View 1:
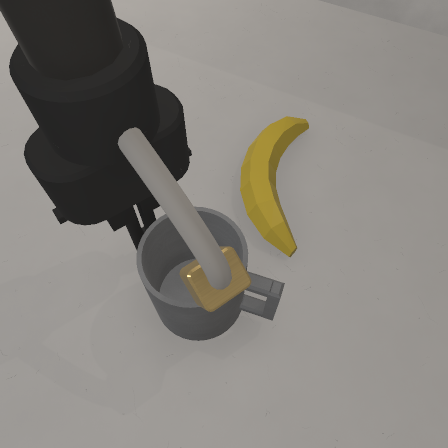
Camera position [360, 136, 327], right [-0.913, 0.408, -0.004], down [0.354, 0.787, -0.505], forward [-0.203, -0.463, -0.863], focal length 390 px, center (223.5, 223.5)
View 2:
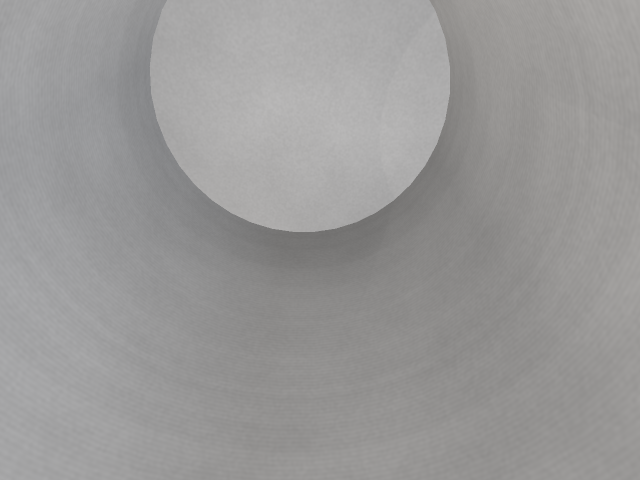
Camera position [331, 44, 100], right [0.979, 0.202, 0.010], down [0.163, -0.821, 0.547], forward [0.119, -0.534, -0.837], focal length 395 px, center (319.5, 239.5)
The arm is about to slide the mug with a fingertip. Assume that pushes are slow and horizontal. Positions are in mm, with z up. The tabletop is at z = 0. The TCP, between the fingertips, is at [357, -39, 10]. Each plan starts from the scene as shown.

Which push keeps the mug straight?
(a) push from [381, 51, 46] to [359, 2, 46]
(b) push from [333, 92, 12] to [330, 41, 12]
(b)

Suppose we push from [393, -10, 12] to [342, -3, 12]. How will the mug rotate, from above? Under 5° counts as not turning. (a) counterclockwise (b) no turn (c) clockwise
c

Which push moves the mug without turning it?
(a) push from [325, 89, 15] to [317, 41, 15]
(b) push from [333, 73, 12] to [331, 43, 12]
(b)

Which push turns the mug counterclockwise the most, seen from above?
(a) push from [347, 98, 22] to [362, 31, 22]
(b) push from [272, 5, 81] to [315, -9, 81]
(b)
